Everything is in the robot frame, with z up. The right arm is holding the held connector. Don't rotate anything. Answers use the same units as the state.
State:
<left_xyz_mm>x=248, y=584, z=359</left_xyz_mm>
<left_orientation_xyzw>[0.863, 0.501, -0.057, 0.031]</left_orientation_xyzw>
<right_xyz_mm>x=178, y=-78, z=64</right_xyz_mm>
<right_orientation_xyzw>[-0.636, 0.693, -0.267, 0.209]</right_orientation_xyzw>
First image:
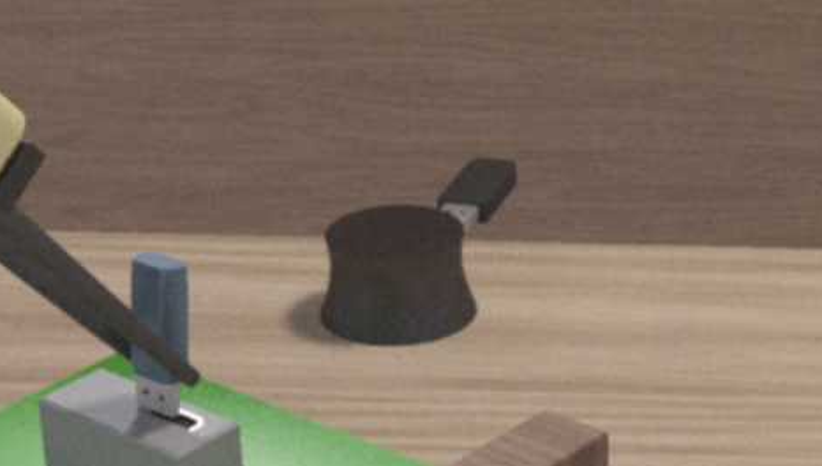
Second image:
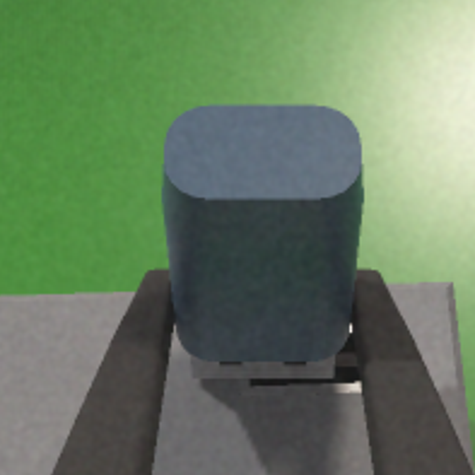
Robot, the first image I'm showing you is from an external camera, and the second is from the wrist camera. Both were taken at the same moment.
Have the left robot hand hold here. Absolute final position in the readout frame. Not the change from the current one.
x=248, y=584, z=359
